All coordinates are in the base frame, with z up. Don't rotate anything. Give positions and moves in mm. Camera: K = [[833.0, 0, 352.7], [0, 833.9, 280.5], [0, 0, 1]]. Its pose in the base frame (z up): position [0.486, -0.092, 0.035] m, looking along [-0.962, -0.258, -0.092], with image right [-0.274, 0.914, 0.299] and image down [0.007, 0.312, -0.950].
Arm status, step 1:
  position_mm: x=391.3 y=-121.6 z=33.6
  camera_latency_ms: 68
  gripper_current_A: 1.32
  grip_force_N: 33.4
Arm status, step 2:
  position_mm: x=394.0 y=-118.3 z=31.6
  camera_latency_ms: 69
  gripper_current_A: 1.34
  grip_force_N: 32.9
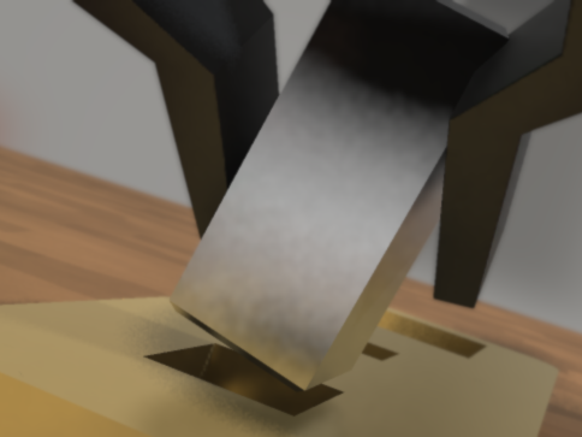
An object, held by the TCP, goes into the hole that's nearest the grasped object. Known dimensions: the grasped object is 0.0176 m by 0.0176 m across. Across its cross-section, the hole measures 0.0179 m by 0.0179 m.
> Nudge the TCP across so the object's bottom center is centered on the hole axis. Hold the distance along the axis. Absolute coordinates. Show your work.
Now at x=394.0 y=-118.3 z=31.6
Move by x=0.9 y=0.0 z=0.0
x: 394.0 + 0.9 = 394.9
y: -118.3 + 0.0 = -118.3
z: 31.6 + 0.0 = 31.6
Final answer: x=394.9 y=-118.3 z=31.6
